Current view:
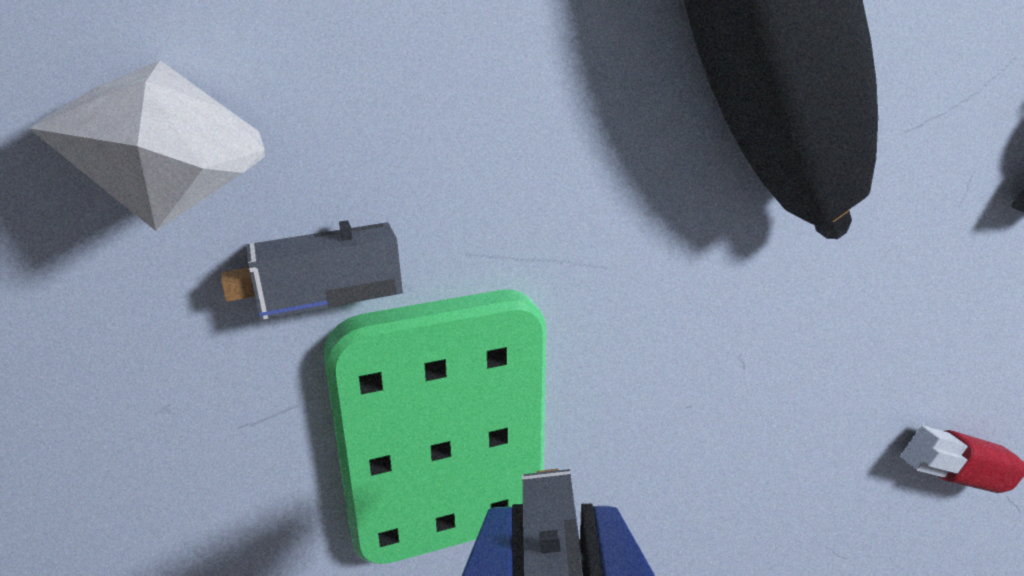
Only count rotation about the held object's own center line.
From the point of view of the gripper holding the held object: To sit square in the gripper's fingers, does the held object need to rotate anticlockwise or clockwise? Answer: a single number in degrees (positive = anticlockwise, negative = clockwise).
-7.4
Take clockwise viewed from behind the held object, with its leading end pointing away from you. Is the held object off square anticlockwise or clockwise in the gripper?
anticlockwise
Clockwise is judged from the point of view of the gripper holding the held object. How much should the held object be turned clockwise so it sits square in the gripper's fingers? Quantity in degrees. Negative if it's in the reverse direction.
7.4
